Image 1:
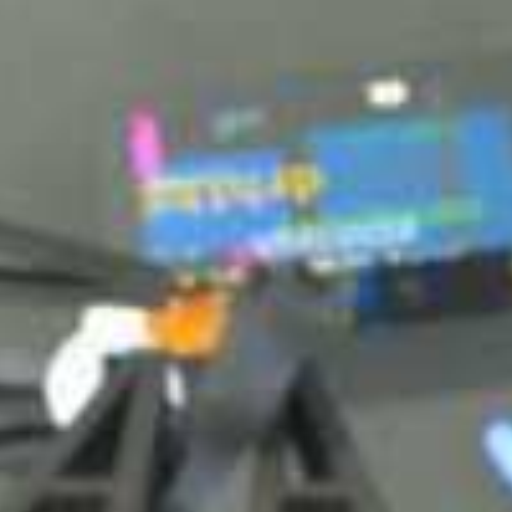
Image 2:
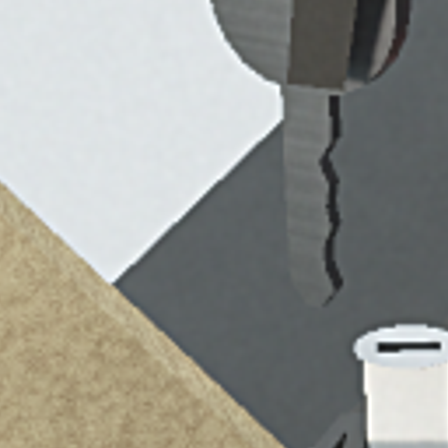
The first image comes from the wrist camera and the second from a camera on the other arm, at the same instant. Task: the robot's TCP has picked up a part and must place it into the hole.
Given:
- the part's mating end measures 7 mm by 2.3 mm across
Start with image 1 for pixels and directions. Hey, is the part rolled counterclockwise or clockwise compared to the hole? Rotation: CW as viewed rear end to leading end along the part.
clockwise
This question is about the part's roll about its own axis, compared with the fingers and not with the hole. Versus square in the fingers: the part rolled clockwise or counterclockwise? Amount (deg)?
clockwise, 32°
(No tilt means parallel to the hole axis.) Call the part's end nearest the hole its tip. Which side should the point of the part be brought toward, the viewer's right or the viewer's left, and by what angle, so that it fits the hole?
The viewer's left, 5°
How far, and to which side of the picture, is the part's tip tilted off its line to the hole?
5° to the right
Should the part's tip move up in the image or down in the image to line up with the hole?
down
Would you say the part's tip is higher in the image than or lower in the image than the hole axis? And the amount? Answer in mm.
higher, 11 mm
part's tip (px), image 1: (248, 283)
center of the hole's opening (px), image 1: (113, 388)
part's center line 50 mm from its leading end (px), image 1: (223, 436)
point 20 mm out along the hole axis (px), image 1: (109, 448)
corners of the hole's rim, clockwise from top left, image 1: (98, 351), (128, 351), (128, 424), (99, 424)
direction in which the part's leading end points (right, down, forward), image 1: [-0.01, -0.24, 0.97]
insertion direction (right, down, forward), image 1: [-0.09, -0.23, 0.97]
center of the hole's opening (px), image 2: (408, 347)
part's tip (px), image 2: (318, 302)
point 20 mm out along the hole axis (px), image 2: (405, 185)
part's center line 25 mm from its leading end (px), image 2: (311, 113)
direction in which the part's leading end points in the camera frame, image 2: [-0.02, 0.87, 0.48]
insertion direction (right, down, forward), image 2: [0.00, 0.91, 0.41]
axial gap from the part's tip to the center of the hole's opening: 1 mm
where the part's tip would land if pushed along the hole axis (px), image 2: (319, 307)
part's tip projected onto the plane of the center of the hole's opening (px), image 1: (248, 282)
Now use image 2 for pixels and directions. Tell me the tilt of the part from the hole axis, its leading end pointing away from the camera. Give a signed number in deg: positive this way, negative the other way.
5
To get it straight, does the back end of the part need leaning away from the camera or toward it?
Away from the camera
